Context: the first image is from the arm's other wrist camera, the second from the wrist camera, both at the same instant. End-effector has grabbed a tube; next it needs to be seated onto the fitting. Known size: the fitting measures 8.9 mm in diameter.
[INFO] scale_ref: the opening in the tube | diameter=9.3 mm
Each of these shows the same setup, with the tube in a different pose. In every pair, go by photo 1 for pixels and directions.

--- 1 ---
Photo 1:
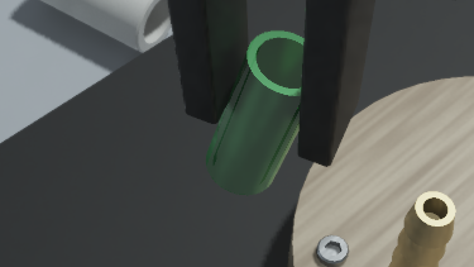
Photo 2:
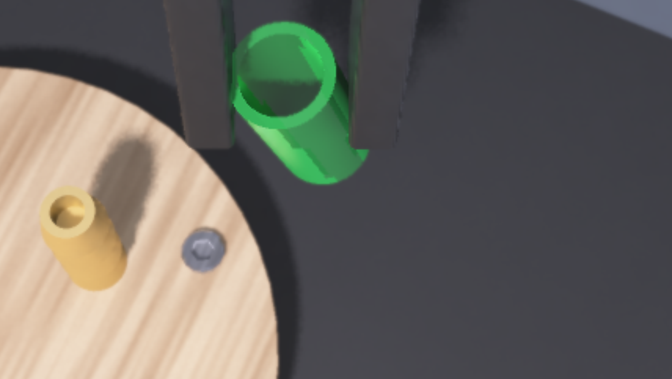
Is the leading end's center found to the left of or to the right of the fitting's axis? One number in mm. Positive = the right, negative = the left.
-33.6
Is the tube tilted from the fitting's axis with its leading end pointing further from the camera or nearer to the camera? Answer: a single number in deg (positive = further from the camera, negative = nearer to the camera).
-3
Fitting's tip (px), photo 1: (435, 208)
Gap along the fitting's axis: 4.3 mm

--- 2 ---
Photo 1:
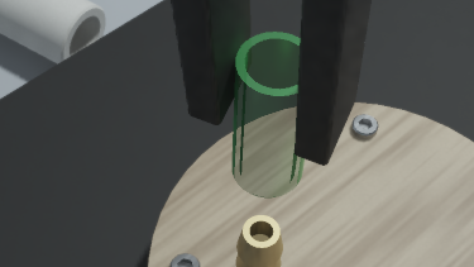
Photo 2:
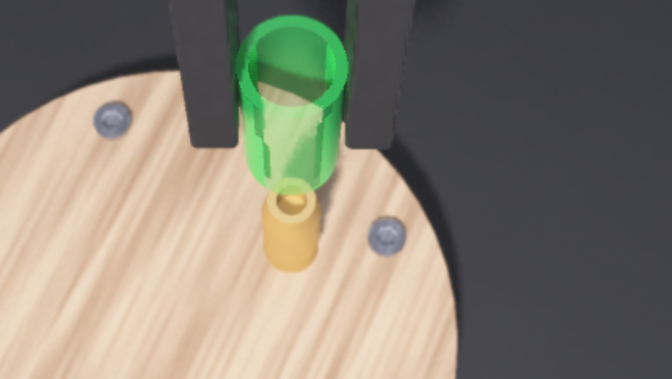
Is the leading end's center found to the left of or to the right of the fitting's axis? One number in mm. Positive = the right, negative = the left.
0.0
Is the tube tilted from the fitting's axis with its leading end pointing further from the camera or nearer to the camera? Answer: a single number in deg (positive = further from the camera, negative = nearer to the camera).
0
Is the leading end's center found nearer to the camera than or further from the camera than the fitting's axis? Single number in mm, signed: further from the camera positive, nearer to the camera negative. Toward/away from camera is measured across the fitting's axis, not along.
0.0
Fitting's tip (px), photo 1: (261, 231)
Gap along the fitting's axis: 21.1 mm

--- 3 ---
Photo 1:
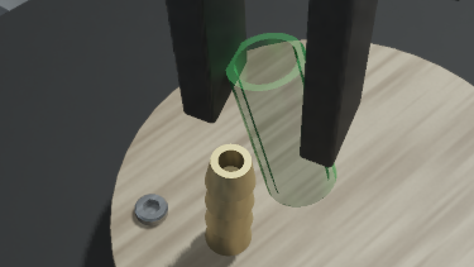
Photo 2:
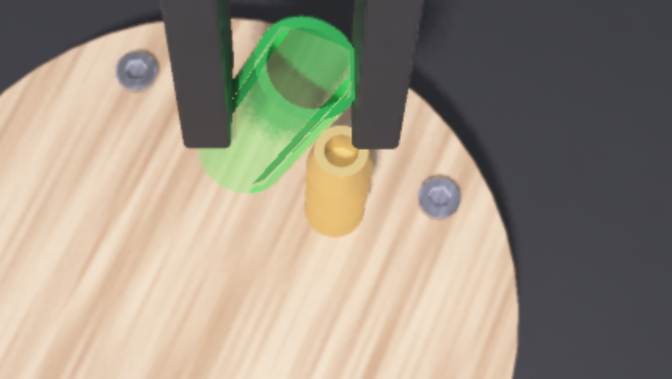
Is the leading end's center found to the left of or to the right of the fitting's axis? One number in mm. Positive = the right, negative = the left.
+12.0
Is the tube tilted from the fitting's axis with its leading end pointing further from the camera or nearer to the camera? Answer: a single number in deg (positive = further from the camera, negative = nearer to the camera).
-5
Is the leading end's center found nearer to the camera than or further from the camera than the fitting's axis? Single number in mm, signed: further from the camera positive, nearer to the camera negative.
-3.5
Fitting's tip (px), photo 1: (231, 160)
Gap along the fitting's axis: 1.8 mm

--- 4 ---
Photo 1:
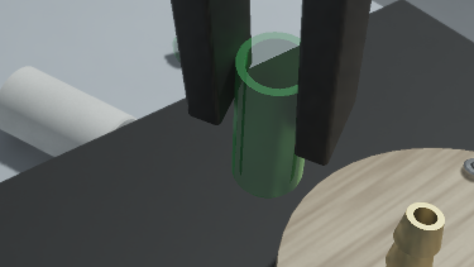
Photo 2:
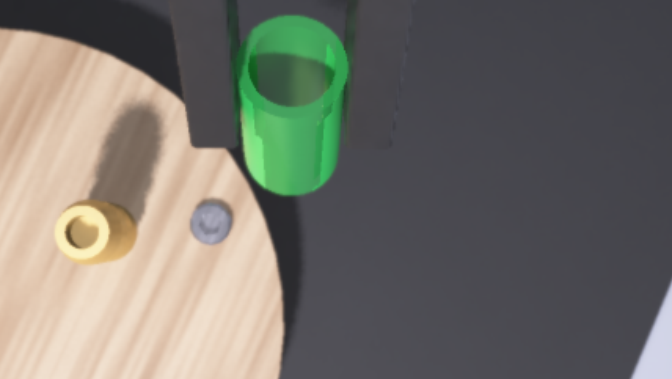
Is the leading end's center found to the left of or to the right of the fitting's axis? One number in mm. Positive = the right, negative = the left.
-28.3
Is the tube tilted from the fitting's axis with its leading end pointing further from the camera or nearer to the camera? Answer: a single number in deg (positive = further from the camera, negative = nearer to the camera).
+16
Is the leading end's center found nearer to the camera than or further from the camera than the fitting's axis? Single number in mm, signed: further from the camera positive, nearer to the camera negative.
-6.8
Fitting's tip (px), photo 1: (425, 216)
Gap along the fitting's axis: 6.9 mm

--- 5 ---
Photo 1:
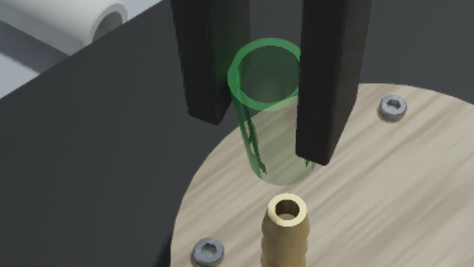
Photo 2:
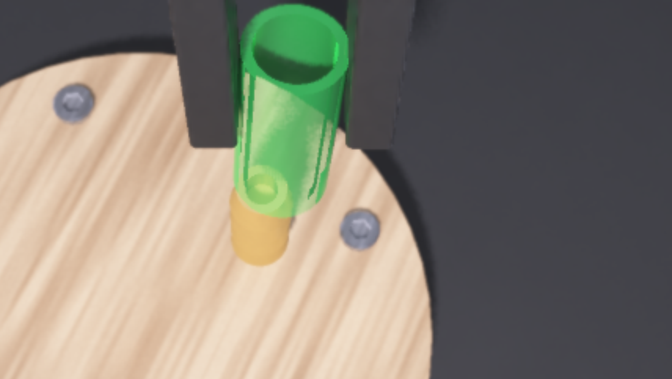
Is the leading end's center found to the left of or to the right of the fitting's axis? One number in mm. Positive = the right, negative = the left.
-1.3
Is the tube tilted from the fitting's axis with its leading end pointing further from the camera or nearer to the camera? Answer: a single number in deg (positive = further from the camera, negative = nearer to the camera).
+11
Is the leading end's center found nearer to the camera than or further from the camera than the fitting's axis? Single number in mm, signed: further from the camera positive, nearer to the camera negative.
+3.0
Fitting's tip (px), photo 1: (287, 209)
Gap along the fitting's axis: 12.8 mm
